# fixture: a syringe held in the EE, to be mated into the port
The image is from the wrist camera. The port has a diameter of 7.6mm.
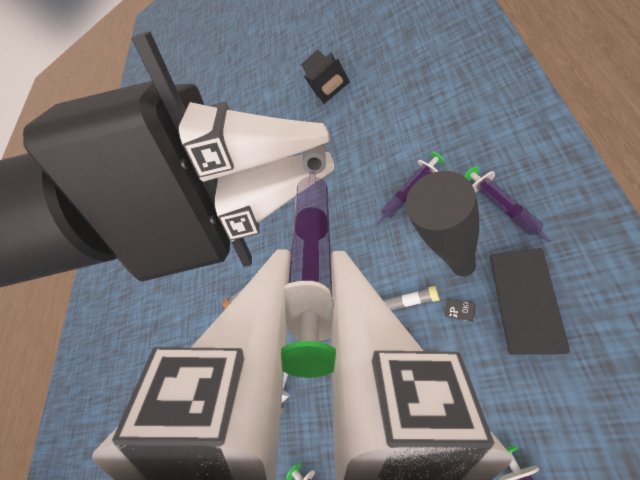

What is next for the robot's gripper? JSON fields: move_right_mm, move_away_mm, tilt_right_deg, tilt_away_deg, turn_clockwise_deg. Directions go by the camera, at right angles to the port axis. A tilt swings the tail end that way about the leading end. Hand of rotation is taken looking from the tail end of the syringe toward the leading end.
{"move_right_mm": 0.7, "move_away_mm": -0.7, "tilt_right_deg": 0, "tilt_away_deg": 0, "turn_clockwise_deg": 0}
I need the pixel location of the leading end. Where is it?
(312, 173)
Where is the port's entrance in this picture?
(314, 164)
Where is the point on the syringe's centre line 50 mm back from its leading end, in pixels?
(311, 241)
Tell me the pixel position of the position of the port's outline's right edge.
(321, 164)
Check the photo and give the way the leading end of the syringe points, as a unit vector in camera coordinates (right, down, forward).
[-0.01, -0.67, 0.74]
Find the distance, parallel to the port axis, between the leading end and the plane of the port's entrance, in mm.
8.4 mm
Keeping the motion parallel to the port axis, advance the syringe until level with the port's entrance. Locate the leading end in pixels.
(312, 165)
